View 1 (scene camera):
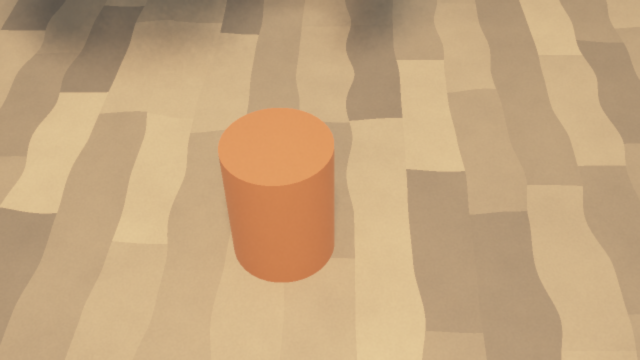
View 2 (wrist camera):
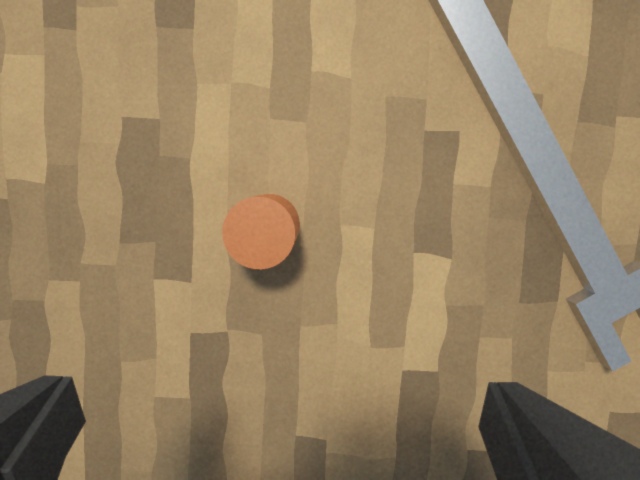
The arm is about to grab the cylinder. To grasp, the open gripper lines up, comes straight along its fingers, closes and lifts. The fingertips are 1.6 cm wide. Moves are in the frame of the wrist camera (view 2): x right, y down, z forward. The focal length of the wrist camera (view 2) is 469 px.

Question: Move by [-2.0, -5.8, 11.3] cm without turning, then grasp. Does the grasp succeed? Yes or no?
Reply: Yes

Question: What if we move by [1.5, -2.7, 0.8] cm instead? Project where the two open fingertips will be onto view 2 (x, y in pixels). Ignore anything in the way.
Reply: [153, 289] and [529, 294]

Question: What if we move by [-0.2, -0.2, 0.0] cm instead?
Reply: [71, 388] and [473, 394]
